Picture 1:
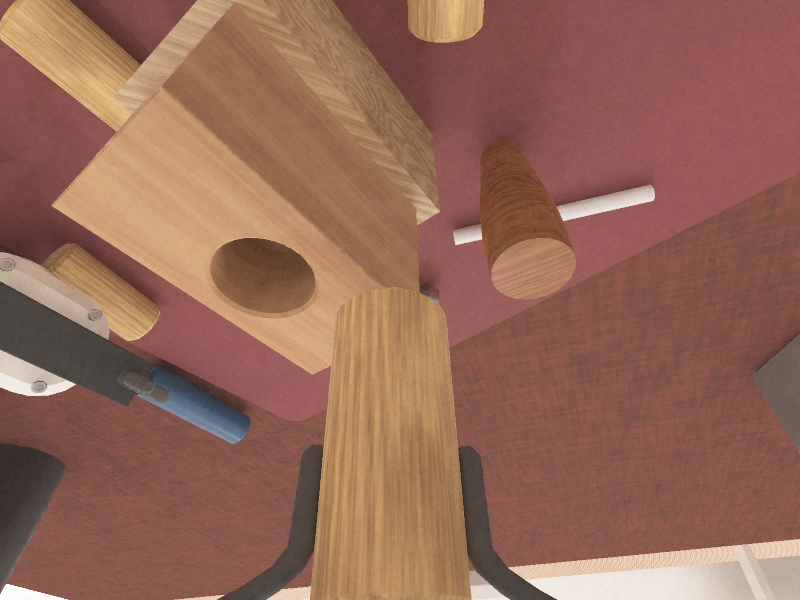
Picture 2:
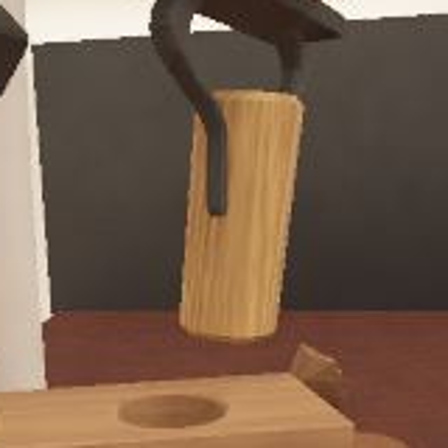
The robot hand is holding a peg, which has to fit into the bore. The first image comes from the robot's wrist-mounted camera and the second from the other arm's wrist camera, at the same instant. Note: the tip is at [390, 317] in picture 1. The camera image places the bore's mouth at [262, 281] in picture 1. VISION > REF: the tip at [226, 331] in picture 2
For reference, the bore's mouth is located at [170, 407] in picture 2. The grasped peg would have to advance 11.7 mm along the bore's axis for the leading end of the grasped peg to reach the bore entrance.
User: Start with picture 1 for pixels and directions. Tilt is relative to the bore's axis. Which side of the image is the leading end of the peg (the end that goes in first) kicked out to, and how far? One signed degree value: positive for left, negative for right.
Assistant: 2°
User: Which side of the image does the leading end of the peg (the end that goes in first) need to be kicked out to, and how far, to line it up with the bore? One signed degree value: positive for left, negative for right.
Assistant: -2°
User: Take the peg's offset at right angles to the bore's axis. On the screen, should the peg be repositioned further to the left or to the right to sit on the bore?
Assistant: It should be repositioned further to the left.
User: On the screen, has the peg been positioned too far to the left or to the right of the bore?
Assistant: It has been positioned too far to the right.
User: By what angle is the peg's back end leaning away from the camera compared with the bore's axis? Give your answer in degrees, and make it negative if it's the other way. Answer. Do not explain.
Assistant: 5
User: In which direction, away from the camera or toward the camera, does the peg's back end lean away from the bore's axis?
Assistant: away
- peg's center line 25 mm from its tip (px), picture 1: [390, 416]
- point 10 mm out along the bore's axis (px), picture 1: [254, 310]
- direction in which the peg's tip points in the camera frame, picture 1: [-0.01, -0.79, 0.62]
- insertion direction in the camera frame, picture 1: [0.00, -0.73, 0.69]
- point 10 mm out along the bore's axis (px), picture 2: [169, 366]
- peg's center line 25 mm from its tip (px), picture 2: [236, 237]
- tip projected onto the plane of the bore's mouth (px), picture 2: [226, 373]
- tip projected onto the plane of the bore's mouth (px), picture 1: [391, 282]
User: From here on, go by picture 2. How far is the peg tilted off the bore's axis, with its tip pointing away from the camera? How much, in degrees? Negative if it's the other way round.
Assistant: 2
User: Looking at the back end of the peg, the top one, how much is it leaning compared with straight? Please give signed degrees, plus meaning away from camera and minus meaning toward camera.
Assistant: -2°
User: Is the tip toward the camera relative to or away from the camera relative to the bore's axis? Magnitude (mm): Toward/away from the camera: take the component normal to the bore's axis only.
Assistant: 29.1 mm away
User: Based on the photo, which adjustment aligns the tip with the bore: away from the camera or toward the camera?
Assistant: toward
